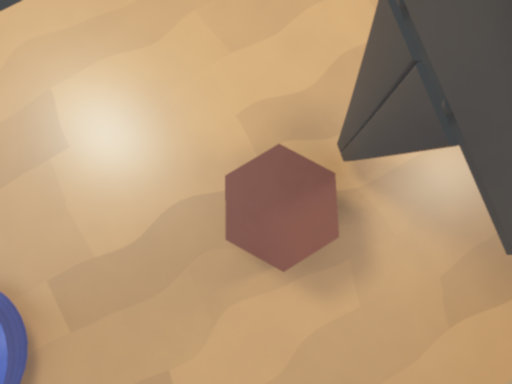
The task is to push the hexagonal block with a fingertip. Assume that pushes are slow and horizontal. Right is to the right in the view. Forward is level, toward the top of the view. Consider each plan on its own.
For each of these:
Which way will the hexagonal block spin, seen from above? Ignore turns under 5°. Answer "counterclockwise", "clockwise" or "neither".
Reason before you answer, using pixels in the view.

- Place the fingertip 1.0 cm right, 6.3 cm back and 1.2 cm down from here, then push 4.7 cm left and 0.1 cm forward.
Center of mass: [278, 209]
Path: [363, 253] to [288, 250]
Looking along the push, its line passes 2.4 cm left of the center of mass.
Pushing on the left turns it clockwise.
Answer: clockwise

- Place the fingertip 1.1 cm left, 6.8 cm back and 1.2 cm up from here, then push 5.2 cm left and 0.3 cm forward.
Center of mass: [278, 209]
Path: [340, 264] to [246, 259]
Looking along the push, its line passes 2.9 cm left of the center of mass.
Pushing on the left turns it clockwise.
Answer: clockwise

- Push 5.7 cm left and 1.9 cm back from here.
Center of mass: [278, 209]
Path: [348, 150] to [257, 180]
Looking along the push, its line passes 2.2 cm right of the center of mass.
Pushing on the right turns it counterclockwise.
Answer: counterclockwise

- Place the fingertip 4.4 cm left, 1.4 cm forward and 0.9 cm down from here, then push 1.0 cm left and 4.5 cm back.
Center of mass: [278, 209]
Path: [276, 134] to [261, 202]
Looking along the push, its line passes 1.1 cm right of the center of mass.
Pushing on the right turns it counterclockwise.
Answer: counterclockwise

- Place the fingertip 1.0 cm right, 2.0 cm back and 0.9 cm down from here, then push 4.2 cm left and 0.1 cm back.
Center of mass: [278, 209]
Path: [360, 184] to [294, 186]
Looking along the push, its line passes 1.6 cm right of the center of mass.
Pushing on the right turns it counterclockwise.
Answer: counterclockwise
